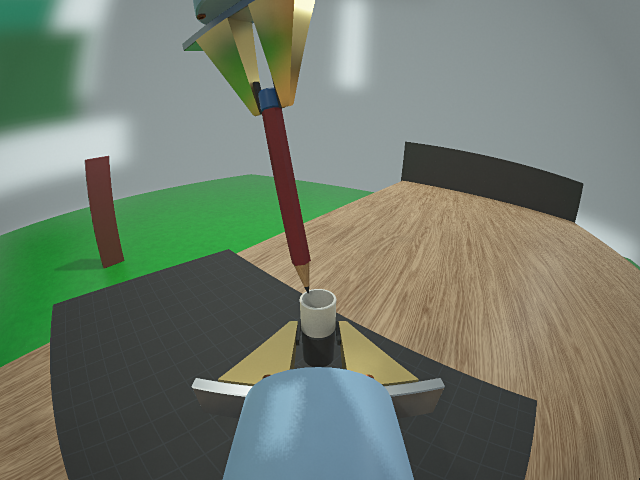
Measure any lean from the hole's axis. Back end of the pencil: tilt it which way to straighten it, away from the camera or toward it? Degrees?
Toward the camera, 6°
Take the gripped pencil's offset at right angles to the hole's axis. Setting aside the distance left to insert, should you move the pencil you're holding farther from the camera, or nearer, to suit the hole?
Nearer
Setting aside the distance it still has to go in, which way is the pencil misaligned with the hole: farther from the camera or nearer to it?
Farther
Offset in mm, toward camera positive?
-5 mm
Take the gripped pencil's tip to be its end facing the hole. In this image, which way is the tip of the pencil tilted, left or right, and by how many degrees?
Right, 10 degrees
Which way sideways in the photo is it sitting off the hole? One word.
left
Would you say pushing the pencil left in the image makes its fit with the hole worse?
Yes
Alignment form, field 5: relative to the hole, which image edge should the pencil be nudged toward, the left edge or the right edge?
Right edge
